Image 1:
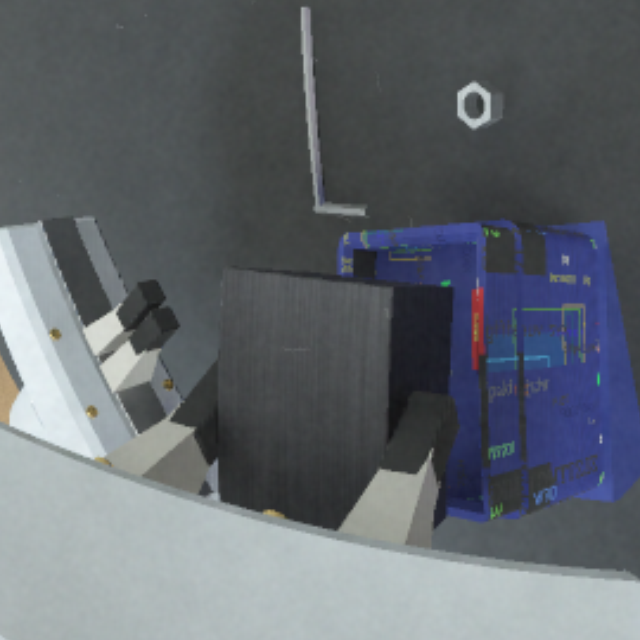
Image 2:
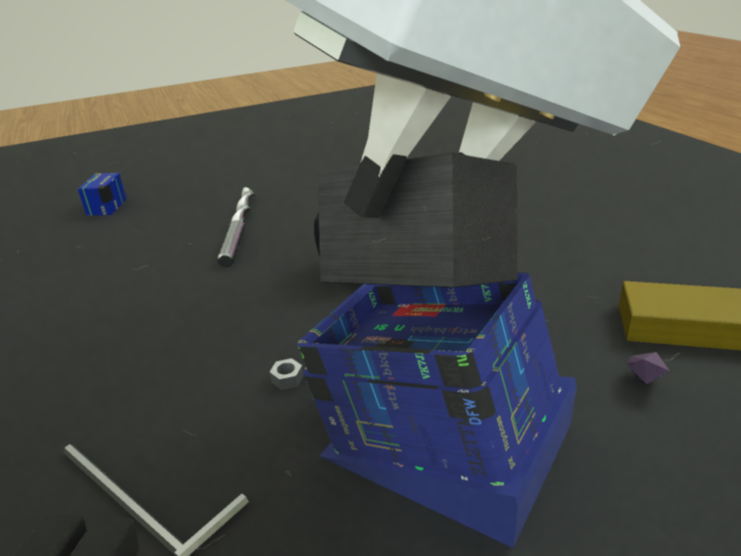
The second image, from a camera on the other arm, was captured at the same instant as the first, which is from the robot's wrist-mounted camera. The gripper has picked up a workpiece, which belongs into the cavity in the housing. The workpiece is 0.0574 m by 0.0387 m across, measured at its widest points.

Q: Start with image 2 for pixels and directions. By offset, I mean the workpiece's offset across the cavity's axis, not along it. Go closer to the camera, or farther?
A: Farther.

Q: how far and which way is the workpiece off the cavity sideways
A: 4.9 mm right

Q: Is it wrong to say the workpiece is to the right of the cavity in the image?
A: No

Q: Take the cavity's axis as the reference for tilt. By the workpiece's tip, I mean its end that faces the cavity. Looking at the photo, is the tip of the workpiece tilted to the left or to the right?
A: To the left.

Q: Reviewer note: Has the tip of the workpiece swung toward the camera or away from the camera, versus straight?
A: The tip has swung 18.5° toward the camera.

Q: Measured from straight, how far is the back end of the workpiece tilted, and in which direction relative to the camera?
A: 18.5°, away from the camera
